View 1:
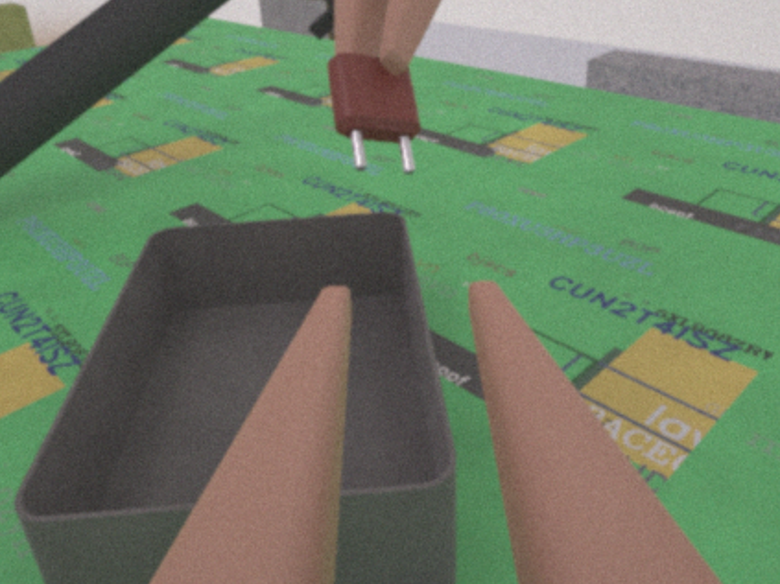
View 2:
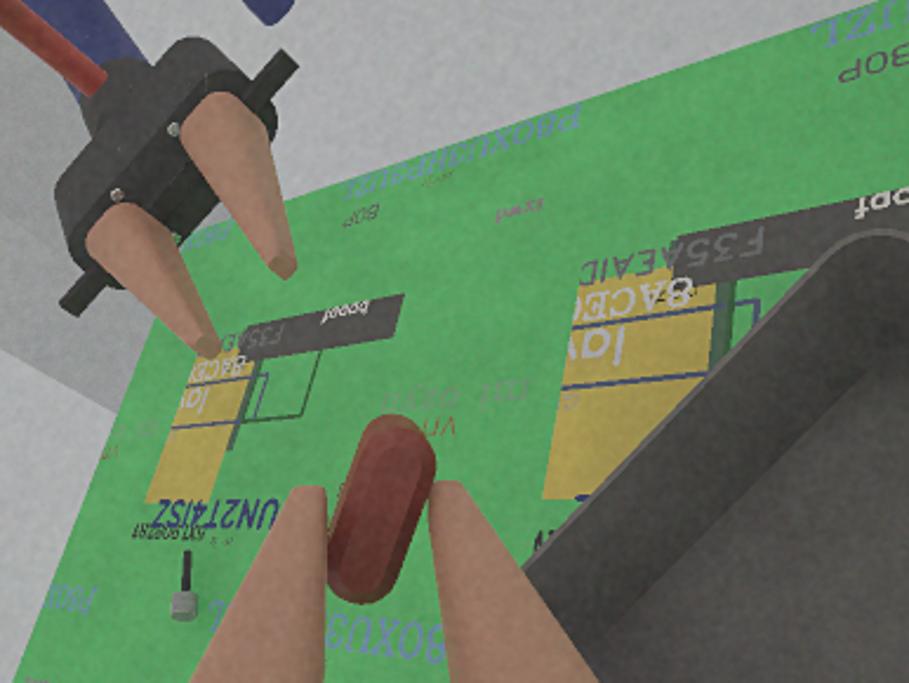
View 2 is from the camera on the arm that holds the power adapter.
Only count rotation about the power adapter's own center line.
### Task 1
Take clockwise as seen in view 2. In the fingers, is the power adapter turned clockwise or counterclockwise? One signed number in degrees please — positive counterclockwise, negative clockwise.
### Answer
-22
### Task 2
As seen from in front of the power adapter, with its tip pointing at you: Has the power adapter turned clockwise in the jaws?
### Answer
no
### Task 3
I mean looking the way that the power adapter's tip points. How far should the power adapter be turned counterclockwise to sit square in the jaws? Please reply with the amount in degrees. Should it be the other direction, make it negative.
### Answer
22
